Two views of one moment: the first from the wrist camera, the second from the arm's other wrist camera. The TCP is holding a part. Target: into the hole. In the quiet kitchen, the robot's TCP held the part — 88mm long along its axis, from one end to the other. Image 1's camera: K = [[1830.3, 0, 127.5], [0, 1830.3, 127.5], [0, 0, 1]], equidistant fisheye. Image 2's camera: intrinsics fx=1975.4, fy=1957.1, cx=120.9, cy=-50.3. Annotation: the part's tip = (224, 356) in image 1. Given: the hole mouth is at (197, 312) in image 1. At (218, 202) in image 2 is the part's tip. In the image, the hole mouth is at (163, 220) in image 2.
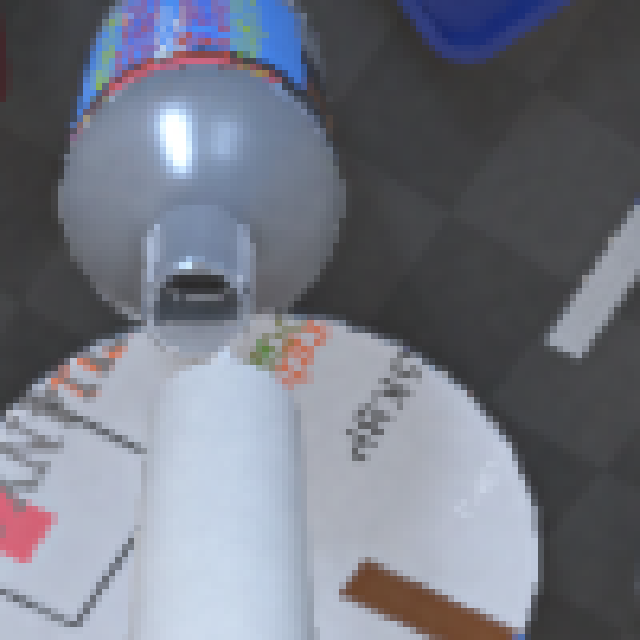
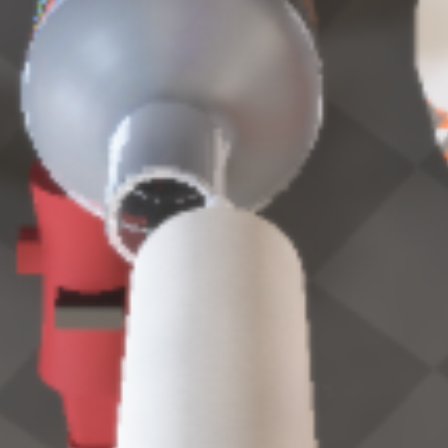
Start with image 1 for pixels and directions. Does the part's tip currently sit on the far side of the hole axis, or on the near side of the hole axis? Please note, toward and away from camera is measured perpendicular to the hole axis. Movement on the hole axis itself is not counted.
far side
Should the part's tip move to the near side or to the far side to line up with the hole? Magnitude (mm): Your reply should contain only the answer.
6 mm to the near side
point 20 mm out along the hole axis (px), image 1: (194, 383)
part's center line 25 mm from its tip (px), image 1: (223, 450)
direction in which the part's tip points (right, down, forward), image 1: [0.05, -0.34, 0.94]
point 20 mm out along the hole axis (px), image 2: (158, 303)
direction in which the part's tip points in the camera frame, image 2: [0.05, -0.34, 0.94]
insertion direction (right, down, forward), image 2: [0.05, -0.34, 0.94]
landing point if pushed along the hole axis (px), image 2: (218, 201)
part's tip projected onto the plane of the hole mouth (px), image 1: (224, 355)
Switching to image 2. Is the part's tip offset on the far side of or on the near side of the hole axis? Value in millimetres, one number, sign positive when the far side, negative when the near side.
-3
